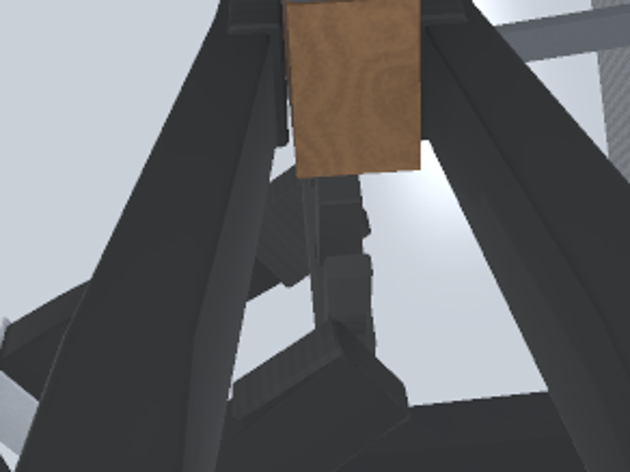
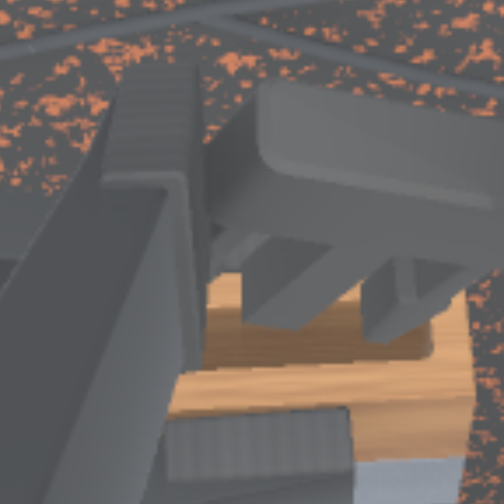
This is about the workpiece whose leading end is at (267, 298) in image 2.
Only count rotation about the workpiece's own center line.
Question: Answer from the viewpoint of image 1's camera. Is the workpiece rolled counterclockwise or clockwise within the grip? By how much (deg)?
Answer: 0°
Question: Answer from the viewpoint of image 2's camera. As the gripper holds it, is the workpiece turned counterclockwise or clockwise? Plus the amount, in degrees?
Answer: 0°
